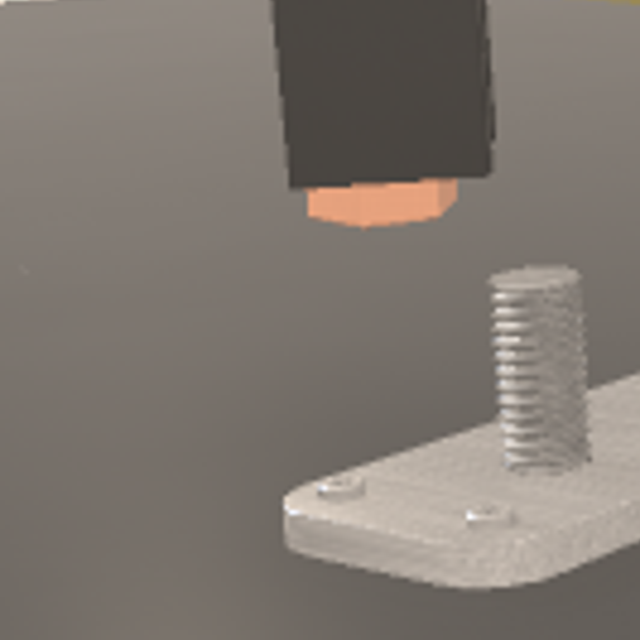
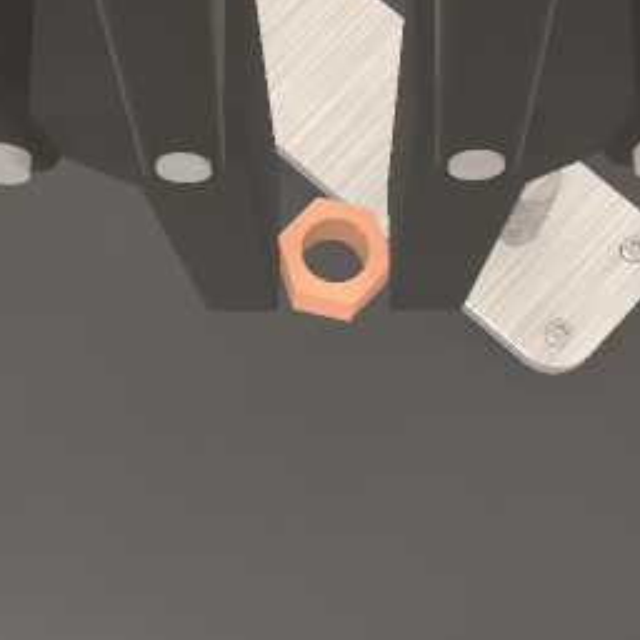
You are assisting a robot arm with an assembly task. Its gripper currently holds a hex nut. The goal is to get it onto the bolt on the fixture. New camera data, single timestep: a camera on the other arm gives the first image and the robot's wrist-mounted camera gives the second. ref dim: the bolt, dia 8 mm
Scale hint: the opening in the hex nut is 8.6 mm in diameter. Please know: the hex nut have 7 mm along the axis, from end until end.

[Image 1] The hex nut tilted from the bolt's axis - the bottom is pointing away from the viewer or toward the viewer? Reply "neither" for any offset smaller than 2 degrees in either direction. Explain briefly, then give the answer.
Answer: If it were straight, the hex nut would be seen about 81° from end-on
It's seen about 76° from end-on
Its upper end leans 81 - 76 = 5° toward the viewer, so its bottom points away from the viewer
Answer: away

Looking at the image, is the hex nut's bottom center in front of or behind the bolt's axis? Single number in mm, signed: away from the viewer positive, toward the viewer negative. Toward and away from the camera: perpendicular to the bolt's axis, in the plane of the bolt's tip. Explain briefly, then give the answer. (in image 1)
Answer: Image 1: bottom at (384, 209), bolt at (534, 275)
Image 2: bottom at (331, 270), bolt at (534, 174)
Let g be the gap along the axis, d the offset away from image 1's camera, and s the offset to the right in image 1
s ≈ -13.0 mm
In image 1 it looks 7.3 mm out along the axis: 0.98 g + 0.18 d + 0.01 s = 7.3
In image 2 it looks -19.9 mm across the axis (right is positive): -0.91 d - 0.42 s = -19.9
Solving: g = 2.5 mm, d = 27.9 mm
Answer: 27.9

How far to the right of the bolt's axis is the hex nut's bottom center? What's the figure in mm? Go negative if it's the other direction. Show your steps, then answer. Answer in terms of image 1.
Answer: Bottom at (384, 209), bolt at (534, 275)
Gap along the axis ≈ 2.3 mm
Pushed straight on, it lands at (386, 233)
Its miss has a component of 143.4 px to the left
Scale that way ≈ 11.07 px/mm
Offset = 143.4 / 11.07 = 13.0 mm
Answer: -13.0

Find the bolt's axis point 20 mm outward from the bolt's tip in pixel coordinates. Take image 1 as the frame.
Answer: (517, 38)

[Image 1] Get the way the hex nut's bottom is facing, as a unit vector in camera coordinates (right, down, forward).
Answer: [0.05, 0.95, 0.30]

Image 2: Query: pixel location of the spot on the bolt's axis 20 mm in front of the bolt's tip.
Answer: (564, 98)

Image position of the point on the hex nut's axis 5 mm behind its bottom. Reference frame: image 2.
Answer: (334, 255)

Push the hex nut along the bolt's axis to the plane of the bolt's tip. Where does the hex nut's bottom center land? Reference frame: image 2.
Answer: (331, 276)
